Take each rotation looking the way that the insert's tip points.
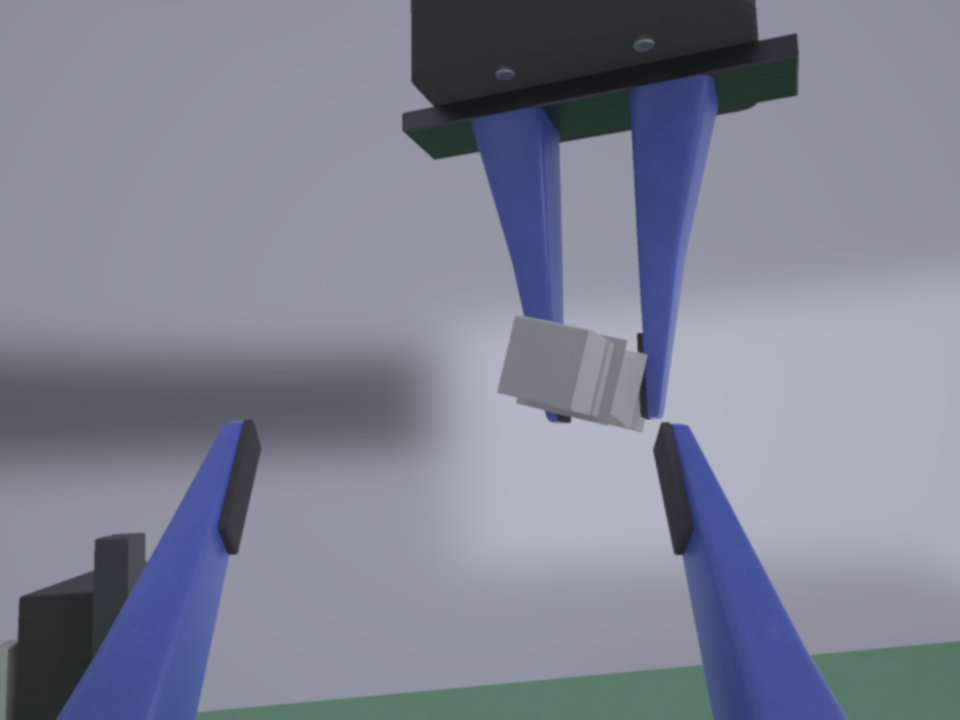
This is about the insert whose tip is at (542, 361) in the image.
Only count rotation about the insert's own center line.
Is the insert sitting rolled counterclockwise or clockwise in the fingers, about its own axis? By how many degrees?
Counterclockwise, 16°
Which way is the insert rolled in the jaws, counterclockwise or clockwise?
Counterclockwise
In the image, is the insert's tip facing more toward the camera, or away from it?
Toward
